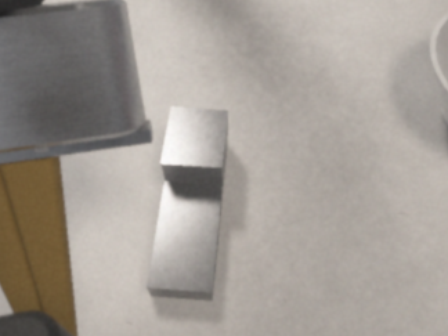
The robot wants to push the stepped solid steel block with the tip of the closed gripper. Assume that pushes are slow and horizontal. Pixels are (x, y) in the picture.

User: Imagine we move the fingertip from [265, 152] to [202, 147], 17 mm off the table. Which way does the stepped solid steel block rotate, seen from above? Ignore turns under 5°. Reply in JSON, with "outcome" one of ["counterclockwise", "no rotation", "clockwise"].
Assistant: {"outcome": "counterclockwise"}
